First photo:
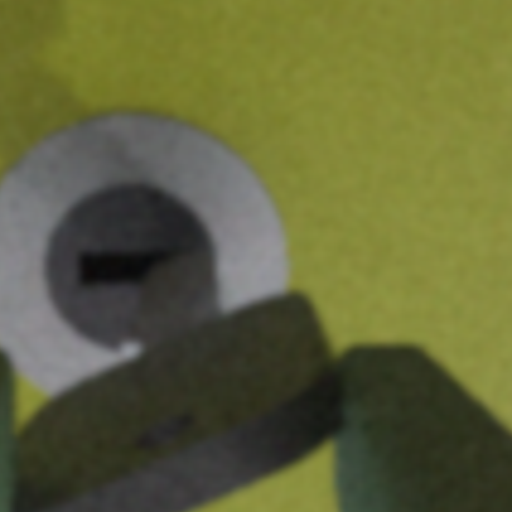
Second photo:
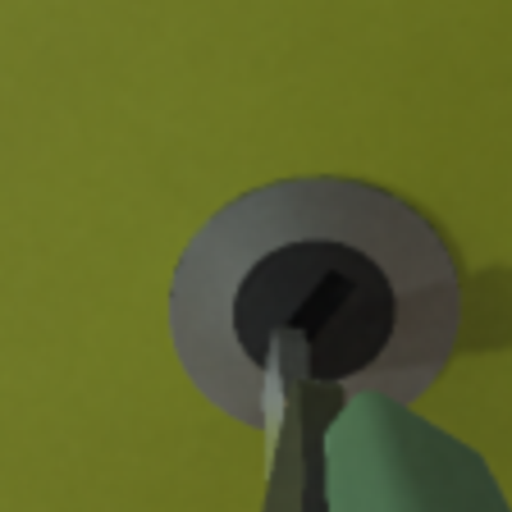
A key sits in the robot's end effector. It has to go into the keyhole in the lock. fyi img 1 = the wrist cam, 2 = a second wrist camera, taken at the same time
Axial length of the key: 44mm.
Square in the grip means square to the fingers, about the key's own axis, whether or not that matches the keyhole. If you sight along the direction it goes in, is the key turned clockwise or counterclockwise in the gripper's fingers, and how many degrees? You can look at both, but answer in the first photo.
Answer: Counterclockwise, 25 degrees

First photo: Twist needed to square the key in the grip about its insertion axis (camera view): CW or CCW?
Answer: CW

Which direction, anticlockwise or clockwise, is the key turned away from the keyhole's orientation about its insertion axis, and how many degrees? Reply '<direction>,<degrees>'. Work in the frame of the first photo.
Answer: anticlockwise,25

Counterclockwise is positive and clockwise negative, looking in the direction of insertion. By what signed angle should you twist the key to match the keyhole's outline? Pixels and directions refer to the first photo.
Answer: -25°

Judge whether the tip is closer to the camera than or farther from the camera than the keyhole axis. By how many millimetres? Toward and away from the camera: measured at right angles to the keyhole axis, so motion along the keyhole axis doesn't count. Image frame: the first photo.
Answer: 0 mm
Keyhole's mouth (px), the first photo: [130, 268]
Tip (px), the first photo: [174, 275]
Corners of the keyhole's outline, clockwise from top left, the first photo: [76, 251], [184, 251], [185, 285], [77, 286]
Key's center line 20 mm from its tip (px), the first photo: [175, 351]
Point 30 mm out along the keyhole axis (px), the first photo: [121, 391]
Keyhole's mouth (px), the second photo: [314, 313]
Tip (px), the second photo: [285, 340]
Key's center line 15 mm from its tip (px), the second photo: [290, 425]
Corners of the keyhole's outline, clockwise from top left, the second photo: [330, 267], [357, 284], [297, 357], [271, 341]
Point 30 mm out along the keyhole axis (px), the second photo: [328, 494]
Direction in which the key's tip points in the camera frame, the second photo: [0.03, -0.54, 0.84]
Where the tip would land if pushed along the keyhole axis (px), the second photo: [285, 339]
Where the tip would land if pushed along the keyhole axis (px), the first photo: [174, 274]
